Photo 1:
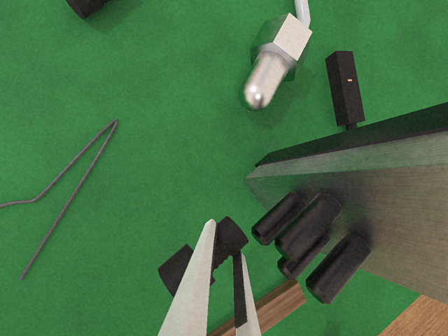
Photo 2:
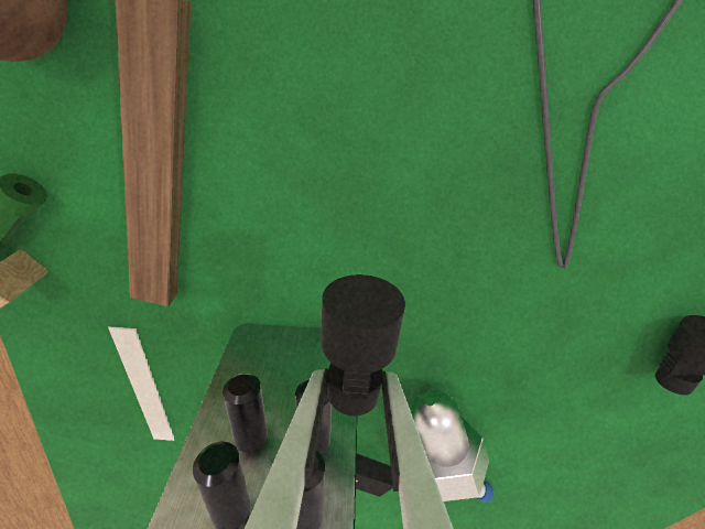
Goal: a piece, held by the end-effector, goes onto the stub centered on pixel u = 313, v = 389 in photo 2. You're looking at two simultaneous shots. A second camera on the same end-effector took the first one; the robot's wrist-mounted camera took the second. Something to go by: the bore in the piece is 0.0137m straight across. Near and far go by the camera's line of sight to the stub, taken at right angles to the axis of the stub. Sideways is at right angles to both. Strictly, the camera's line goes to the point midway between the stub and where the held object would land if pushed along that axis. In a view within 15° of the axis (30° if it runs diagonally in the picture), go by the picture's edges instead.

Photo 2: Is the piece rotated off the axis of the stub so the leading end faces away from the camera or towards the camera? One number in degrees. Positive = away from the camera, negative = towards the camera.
0

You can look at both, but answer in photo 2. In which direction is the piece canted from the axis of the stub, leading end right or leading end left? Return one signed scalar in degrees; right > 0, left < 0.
-1

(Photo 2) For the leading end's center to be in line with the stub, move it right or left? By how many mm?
Left, 14 mm

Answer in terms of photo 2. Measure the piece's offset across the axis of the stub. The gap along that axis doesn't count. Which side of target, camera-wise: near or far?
Near.
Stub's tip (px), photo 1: (256,238)
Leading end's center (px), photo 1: (237,228)
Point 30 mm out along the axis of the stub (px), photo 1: (215,279)
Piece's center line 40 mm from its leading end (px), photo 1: (174,286)
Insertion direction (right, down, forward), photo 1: [0.75, -0.61, 0.27]
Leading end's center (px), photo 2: (353,392)
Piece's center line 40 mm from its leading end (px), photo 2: (363,301)
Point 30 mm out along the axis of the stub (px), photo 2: (313,327)
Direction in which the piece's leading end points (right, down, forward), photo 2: [-0.07, 0.83, 0.56]
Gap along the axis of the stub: 6 mm
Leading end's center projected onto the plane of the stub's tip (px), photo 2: (352,403)
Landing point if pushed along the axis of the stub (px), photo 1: (245,221)

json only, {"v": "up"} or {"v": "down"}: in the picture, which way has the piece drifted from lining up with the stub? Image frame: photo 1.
{"v": "up"}
